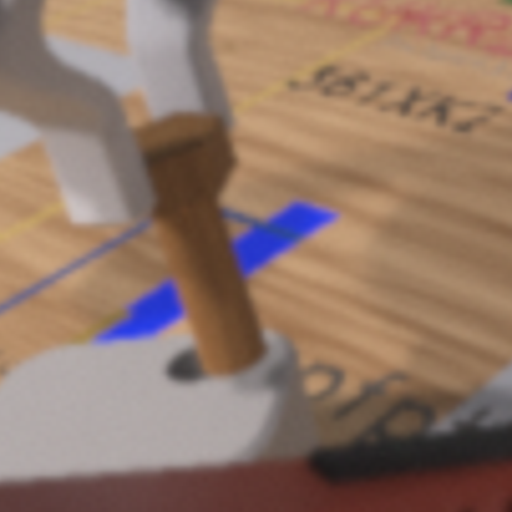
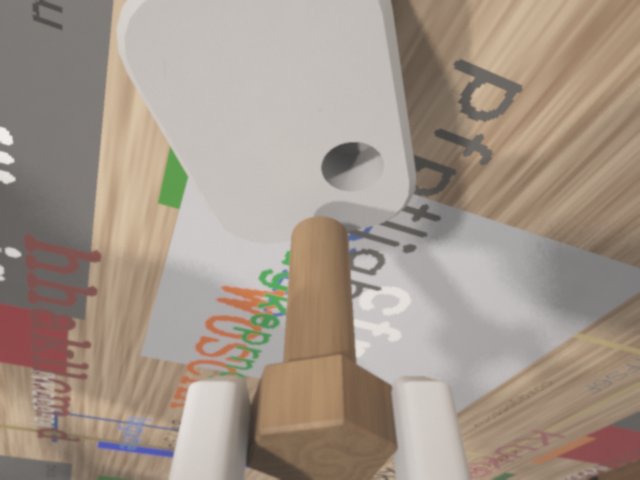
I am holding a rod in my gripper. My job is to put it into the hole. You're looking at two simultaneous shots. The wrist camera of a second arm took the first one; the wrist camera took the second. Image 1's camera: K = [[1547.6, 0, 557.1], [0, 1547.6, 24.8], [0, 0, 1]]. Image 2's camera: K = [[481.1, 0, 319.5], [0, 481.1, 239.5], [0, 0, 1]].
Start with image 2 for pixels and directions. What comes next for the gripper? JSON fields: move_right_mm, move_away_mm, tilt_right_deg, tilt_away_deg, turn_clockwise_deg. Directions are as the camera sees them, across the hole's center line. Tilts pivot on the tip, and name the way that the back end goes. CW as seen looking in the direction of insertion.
{"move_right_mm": 6.7, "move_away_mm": -12.3, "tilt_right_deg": 0, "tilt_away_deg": 5, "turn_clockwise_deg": 0}
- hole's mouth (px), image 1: (198, 363)
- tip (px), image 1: (235, 357)
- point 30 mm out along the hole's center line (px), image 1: (159, 219)
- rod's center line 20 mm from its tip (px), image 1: (202, 258)
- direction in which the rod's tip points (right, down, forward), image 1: [0.21, 0.91, 0.35]
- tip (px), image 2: (319, 238)
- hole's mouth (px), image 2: (352, 167)
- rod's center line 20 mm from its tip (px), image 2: (319, 318)
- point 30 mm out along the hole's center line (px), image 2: (361, 298)
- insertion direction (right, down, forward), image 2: [0.00, -0.74, 0.68]
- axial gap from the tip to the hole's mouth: 6.4 mm
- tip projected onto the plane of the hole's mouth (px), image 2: (319, 215)
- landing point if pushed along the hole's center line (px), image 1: (243, 388)
